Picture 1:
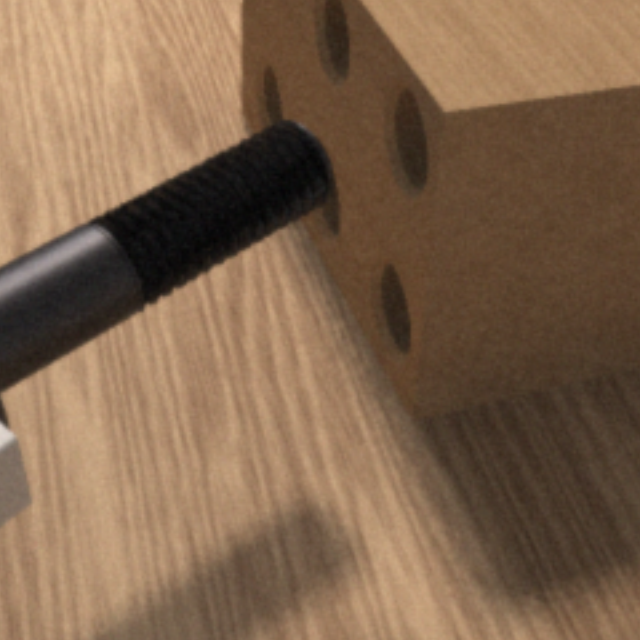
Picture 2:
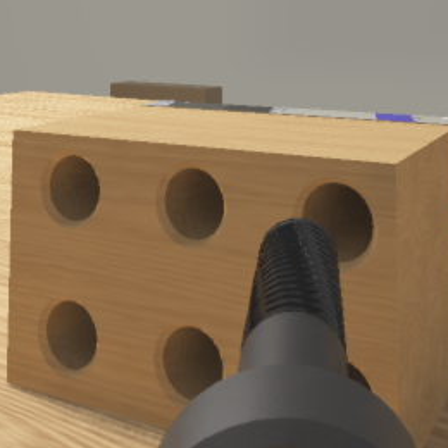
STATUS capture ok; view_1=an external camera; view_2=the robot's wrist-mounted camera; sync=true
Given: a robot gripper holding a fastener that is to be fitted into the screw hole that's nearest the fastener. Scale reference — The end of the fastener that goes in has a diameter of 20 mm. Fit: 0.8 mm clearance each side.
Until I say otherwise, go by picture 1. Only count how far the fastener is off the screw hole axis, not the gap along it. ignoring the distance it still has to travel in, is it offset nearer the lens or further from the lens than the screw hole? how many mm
further from the lens, 1.6 mm
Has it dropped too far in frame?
Yes
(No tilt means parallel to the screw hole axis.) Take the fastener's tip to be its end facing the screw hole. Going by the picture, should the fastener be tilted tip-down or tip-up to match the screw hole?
tip-down
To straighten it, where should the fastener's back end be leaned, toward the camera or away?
It should be leaned away from the camera.
